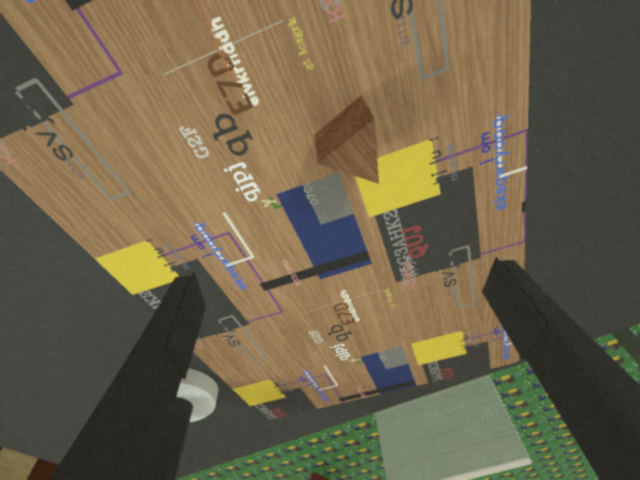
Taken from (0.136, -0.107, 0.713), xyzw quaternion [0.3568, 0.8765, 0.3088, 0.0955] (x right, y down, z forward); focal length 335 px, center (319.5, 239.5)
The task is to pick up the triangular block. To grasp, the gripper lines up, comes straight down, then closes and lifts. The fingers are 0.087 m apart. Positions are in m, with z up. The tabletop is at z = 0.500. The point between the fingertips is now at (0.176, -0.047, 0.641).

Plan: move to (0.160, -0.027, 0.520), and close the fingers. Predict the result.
It's held firmly, and lifts cleanly.
